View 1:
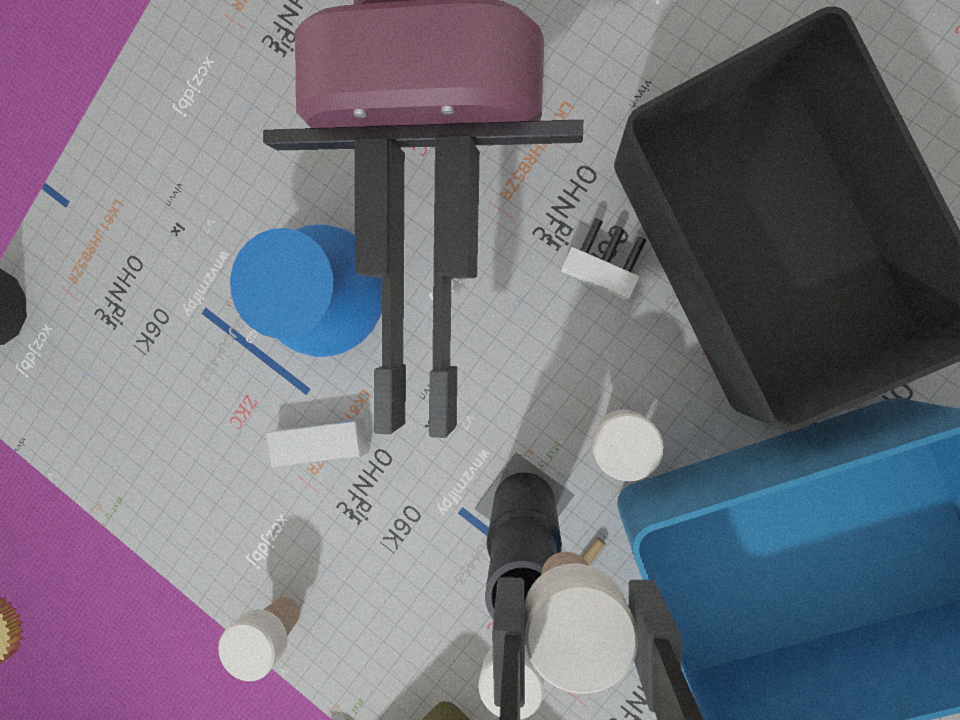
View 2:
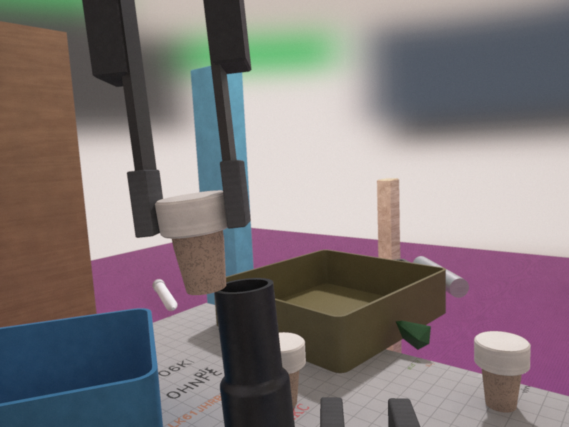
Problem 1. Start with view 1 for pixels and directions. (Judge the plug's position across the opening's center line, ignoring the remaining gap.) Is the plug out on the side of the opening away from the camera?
No
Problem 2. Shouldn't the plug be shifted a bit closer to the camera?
No
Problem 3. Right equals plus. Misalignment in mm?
15.9 mm
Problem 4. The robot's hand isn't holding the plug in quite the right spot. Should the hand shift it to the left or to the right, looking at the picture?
It should shift it to the left.
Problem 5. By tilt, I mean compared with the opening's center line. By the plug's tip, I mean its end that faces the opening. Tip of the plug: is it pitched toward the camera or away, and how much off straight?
Away, 4°
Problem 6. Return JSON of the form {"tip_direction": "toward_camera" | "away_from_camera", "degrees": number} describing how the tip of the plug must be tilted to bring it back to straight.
{"tip_direction": "toward_camera", "degrees": 4}
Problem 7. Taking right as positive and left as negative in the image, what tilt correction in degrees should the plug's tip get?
2°
